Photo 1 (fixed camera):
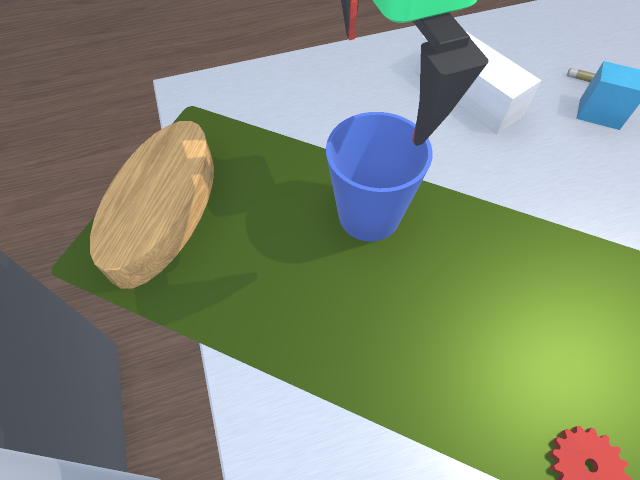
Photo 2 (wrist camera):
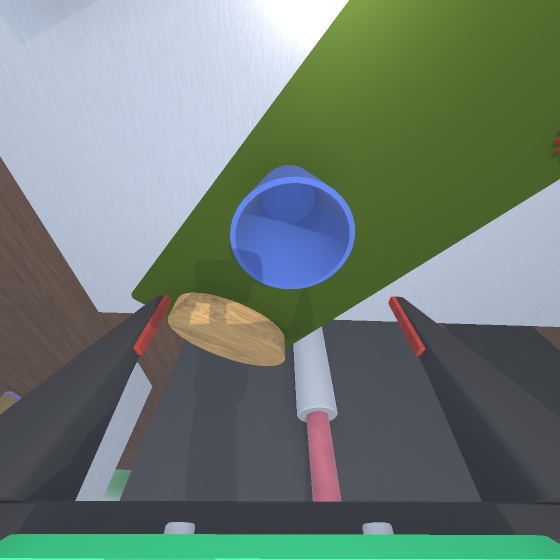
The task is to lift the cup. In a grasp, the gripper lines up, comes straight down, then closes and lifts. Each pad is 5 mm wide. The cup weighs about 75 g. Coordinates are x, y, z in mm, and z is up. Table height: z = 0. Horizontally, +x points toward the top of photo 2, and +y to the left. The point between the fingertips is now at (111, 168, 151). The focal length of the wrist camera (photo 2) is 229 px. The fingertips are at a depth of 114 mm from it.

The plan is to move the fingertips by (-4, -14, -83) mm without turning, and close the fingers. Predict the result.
It's held firmly, and lifts cleanly.
